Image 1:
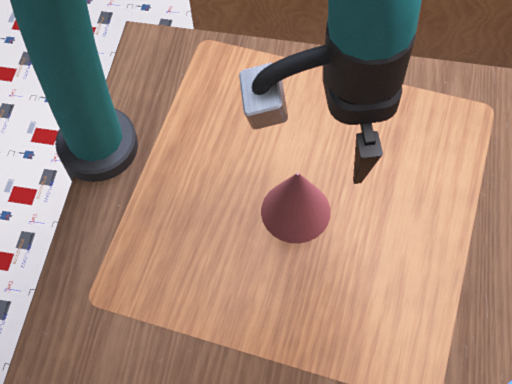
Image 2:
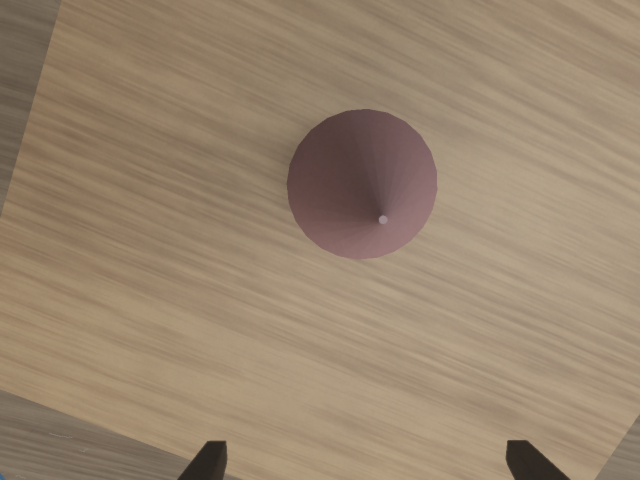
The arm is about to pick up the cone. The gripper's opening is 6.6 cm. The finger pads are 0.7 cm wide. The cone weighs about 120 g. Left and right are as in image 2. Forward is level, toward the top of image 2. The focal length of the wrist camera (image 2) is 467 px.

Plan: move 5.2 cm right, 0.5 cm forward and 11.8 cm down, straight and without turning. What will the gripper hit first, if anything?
Nothing

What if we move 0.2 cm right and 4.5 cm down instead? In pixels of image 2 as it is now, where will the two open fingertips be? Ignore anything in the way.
(258, 357) and (458, 357)

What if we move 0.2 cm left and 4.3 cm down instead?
(248, 360) and (450, 360)

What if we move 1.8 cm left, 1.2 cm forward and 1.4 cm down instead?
(166, 373) and (419, 373)

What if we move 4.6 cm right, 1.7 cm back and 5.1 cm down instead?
(388, 394) and (576, 393)

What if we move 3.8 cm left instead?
(67, 449) and (345, 449)

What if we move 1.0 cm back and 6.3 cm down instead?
(261, 359) and (439, 358)

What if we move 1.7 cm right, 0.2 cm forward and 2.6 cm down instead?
(301, 384) and (529, 383)
